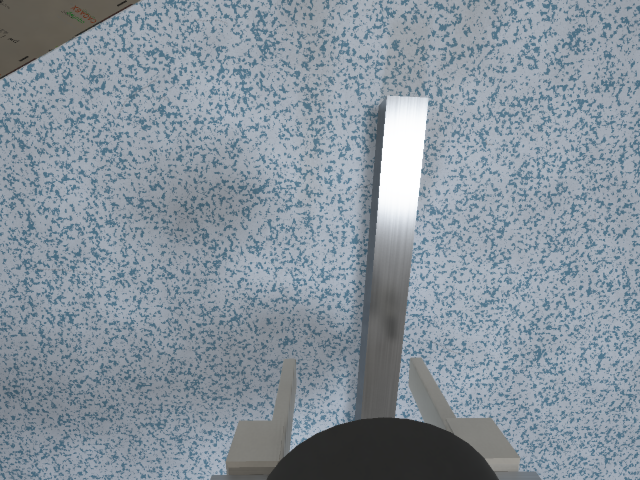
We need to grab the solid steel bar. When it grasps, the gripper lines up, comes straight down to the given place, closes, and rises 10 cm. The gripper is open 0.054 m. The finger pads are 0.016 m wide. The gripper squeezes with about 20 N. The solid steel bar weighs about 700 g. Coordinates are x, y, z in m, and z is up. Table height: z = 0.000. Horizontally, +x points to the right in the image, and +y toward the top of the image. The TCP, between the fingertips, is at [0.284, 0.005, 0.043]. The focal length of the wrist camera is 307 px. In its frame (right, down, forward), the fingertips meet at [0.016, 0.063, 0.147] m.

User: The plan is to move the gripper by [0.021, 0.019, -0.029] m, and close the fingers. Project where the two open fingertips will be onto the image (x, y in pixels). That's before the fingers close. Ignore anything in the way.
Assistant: [337, 311] and [433, 310]

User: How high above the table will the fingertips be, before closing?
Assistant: 0.014 m

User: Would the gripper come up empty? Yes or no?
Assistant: No

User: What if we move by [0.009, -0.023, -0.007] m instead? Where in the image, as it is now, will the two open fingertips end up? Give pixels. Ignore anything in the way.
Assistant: [314, 403] and [419, 402]

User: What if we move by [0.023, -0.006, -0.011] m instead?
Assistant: [341, 370] and [445, 369]
